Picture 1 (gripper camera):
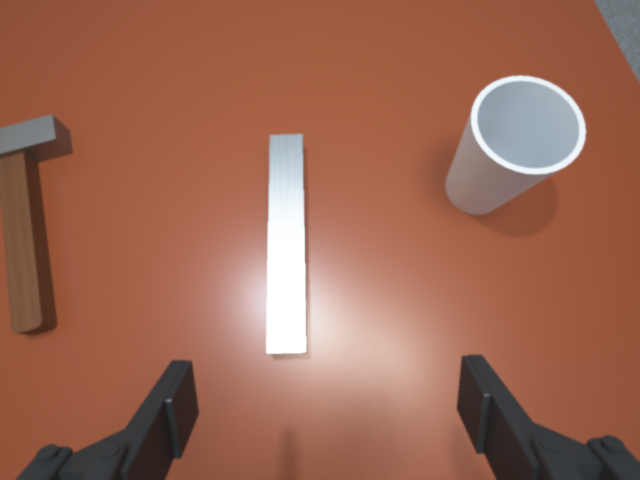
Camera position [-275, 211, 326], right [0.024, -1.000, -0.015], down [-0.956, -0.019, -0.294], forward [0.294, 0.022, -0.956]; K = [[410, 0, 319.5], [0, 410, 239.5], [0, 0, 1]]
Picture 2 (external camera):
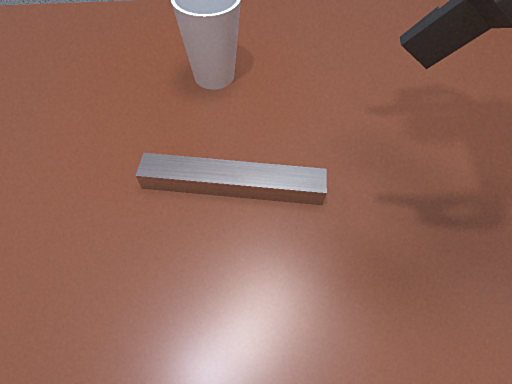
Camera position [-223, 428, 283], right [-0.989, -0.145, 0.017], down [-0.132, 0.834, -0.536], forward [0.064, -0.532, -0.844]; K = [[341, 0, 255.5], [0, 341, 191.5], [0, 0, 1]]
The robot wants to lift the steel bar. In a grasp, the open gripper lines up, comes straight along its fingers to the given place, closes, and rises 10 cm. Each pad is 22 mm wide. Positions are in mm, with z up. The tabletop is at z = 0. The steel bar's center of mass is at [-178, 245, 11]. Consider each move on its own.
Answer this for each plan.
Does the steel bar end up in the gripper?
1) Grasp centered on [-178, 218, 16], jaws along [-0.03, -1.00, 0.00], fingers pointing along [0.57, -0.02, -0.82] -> Yes.
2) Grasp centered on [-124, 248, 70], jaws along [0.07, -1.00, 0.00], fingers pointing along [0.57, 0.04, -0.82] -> No.
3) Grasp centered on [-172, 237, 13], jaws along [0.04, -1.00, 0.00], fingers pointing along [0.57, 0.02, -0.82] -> Yes.
